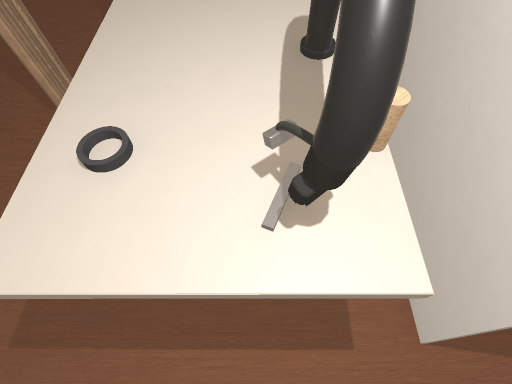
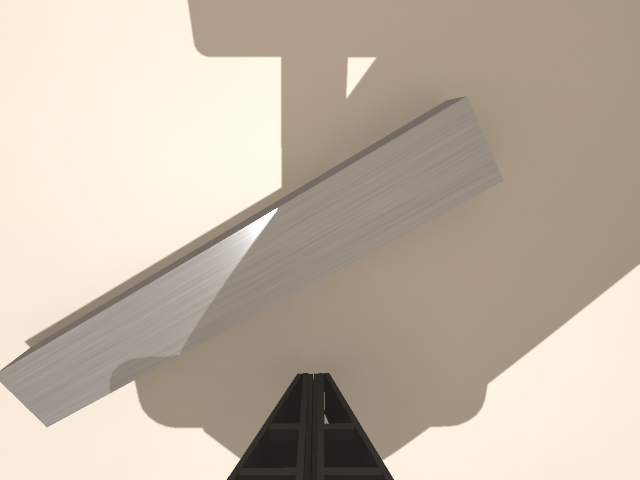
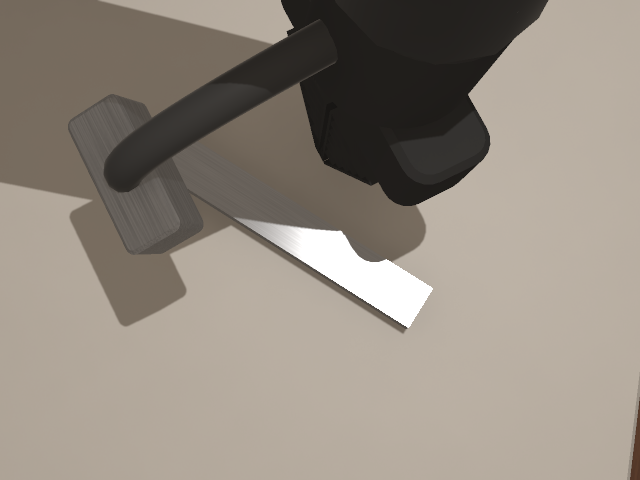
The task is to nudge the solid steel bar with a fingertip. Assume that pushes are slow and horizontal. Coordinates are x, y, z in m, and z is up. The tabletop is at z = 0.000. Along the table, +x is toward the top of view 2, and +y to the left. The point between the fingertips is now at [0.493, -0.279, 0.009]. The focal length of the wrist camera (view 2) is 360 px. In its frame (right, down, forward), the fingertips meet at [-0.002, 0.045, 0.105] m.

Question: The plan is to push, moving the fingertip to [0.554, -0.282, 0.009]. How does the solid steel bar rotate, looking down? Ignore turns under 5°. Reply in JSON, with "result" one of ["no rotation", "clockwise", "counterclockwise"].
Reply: {"result": "counterclockwise"}

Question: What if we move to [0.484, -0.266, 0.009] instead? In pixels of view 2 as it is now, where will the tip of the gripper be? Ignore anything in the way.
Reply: [270, 419]

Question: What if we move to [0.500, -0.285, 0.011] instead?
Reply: [335, 380]
